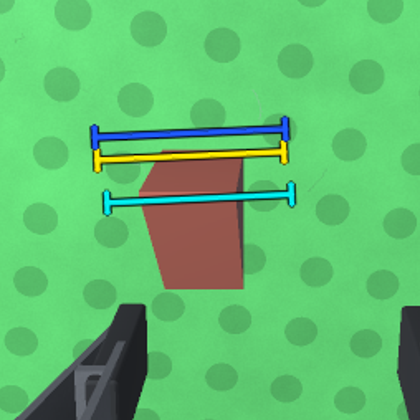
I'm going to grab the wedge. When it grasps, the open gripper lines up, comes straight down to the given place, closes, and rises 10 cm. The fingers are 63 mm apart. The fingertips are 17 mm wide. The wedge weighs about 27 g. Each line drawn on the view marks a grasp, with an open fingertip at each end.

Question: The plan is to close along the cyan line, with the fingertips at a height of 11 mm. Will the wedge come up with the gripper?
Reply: Yes.
